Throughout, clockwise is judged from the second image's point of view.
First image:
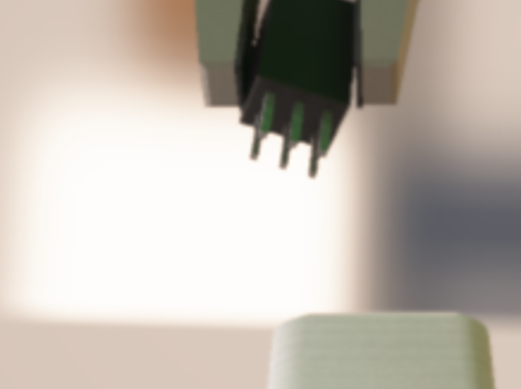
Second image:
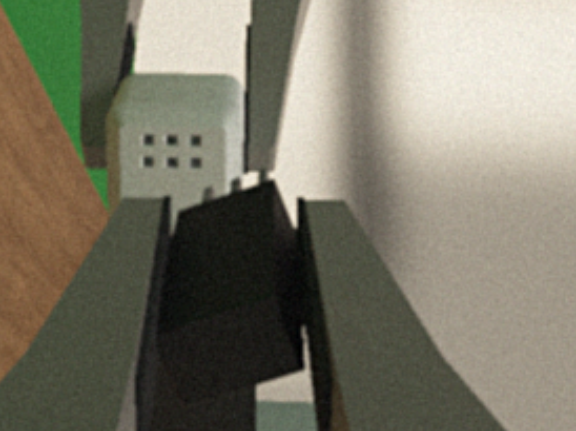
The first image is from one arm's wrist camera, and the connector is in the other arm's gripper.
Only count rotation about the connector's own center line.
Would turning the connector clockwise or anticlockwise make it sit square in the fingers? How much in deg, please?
clockwise, 21.7°
